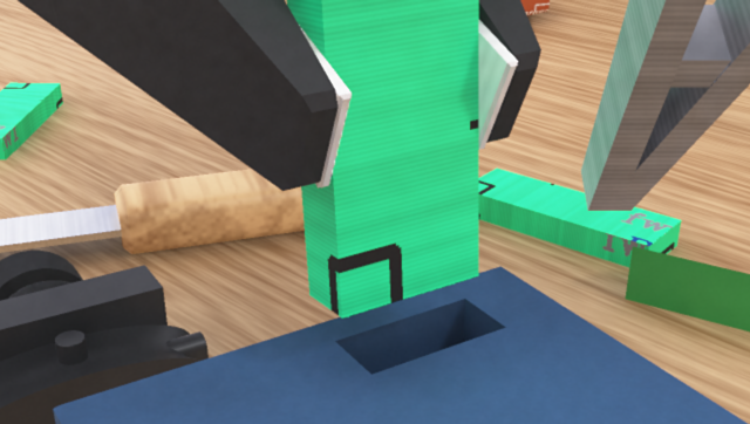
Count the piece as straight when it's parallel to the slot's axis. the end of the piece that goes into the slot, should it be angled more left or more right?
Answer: left

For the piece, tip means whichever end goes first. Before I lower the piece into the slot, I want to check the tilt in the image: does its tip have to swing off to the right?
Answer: No

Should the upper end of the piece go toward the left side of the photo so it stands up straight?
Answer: No

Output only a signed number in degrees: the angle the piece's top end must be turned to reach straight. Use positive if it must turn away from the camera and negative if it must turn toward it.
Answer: -5

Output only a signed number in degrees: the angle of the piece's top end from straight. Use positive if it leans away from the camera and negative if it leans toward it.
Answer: 5

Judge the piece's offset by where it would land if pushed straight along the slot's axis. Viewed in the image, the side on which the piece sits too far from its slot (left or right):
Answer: Left

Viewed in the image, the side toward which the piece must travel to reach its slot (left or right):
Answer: Right

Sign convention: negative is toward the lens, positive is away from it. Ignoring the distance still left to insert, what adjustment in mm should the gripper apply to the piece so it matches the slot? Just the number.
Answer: 3

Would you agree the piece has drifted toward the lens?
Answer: Yes

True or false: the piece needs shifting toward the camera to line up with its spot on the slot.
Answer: False
